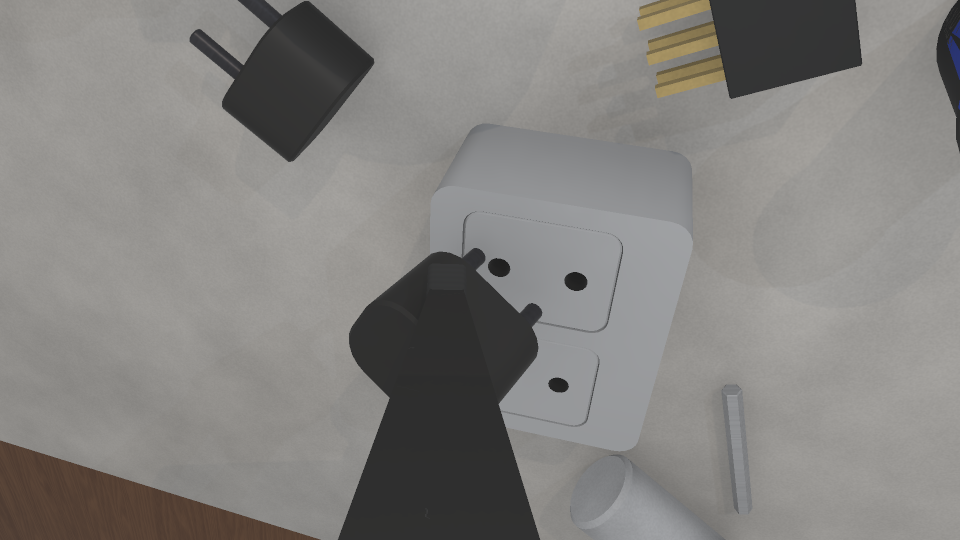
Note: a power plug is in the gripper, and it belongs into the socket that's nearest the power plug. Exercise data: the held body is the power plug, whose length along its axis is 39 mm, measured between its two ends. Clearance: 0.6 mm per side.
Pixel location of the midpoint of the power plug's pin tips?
(507, 282)
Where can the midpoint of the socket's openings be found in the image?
(537, 274)
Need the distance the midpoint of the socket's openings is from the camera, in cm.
17.3 cm
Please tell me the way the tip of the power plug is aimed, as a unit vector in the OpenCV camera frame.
[0.51, -0.48, 0.71]
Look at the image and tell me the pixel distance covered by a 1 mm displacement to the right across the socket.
4.1
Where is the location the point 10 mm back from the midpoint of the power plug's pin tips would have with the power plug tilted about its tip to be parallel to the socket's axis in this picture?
(498, 307)
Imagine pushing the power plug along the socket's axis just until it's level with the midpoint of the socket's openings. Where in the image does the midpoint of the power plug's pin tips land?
(509, 274)
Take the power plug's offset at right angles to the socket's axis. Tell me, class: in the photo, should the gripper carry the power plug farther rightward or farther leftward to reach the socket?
It should carry it farther rightward.
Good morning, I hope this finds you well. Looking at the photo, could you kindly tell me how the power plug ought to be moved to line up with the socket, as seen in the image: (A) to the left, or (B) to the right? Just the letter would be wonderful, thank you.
B
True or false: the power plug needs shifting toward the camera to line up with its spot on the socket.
True
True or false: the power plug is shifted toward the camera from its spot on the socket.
False
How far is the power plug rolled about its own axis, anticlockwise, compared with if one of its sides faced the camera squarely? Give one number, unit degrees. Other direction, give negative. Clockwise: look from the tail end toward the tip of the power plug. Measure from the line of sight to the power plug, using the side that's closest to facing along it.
1
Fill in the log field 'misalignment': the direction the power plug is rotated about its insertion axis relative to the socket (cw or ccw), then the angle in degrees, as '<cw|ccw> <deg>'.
cw 30
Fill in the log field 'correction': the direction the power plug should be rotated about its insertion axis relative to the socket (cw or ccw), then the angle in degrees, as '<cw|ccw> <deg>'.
ccw 30
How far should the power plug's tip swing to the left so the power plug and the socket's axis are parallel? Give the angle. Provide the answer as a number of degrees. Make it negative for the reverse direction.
18
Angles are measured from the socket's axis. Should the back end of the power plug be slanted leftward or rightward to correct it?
It should be slanted rightward.
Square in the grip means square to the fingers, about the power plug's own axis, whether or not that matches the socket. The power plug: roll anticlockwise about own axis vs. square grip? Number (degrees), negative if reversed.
-29
